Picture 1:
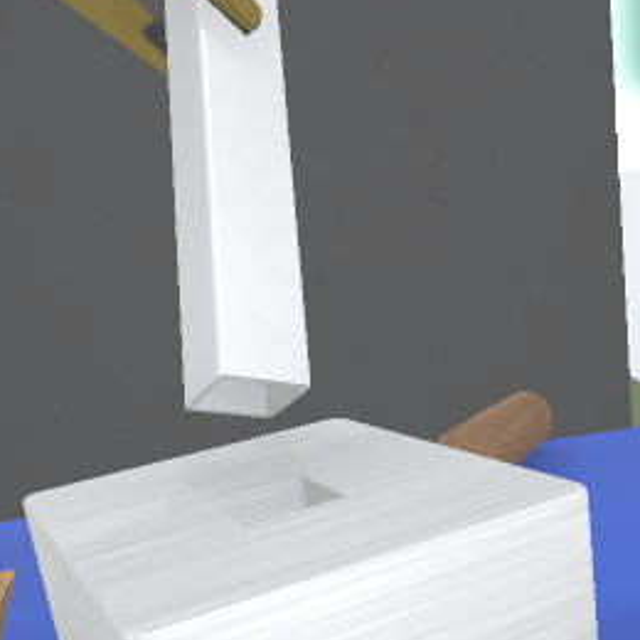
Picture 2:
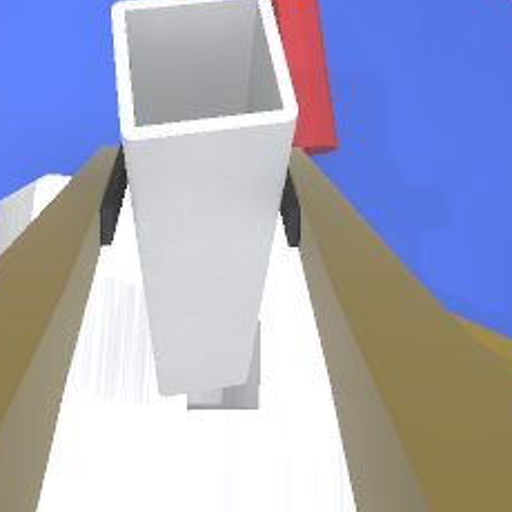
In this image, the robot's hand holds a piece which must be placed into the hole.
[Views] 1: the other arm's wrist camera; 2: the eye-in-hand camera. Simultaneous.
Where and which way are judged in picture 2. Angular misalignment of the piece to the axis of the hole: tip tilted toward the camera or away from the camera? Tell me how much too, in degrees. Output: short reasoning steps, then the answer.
Tip at (198, 343)
50 mm back along its center line: (198, 260)
If it were straight, that would be at (326, 345)
The difference has a component of 107.4 px toward the camera
At about 4.75 px/mm, that's 107.4 / 4.75 = 22.6 mm
Its rear end leans asin(22.6 / 50) = 27° that way, so its tip points away from the camera
=> Away, 27°
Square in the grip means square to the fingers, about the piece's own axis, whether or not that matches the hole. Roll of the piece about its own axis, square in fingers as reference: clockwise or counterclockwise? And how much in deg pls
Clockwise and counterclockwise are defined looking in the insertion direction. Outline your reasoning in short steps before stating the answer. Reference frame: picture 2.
Across its tip, its midline runs from (154, 350) to (240, 337)
Square in the fingers, that would run from (154, 343) to (241, 343)
So it's rolled about 8° counterclockwise
=> Counterclockwise, 8°
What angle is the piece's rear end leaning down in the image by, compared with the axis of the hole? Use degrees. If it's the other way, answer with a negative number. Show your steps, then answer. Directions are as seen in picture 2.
Tip at (198, 343)
50 mm back along its center line: (198, 260)
If it were straight, that would be at (326, 345)
The difference has a component of 79.0 px up in the image
At about 5.97 px/mm, that's 79.0 / 5.97 = 13.2 mm
Its rear end leans asin(13.2 / 50) = 15° that way, so its tip points down in the image
=> -15
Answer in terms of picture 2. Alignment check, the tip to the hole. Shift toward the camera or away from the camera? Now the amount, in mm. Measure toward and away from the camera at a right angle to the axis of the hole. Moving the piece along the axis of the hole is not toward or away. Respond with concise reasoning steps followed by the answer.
Picture 2: tip at (198, 343), hole at (225, 363)
Picture 1: tip at (247, 397), hole at (274, 499)
Let g be the gap along the axis, d the offset away from picture 2's camera, and s the offset downward in picture 2
s ≈ -4.1 mm
In picture 2 it looks -6.4 mm out along the axis: 0.49 g + 0.87 d + 0.02 s = -6.4
In picture 1 it looks 21.4 mm out along the axis: 0.96 g - 0.27 d - 0.1 s = 21.4
Solving: g = 17.1 mm, d = -16.9 mm
=> Away, 16.9 mm
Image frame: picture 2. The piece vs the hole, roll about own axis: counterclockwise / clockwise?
Counterclockwise
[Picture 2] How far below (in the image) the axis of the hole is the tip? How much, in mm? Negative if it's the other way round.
-4.1
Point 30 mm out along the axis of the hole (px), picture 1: (247, 343)
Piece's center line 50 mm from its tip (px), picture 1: (232, 182)
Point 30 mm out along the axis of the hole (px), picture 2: (290, 367)
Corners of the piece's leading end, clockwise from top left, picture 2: (150, 306), (233, 293), (248, 383), (159, 397)
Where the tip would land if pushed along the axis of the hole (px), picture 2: (166, 343)
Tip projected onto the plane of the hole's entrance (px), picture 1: (261, 477)
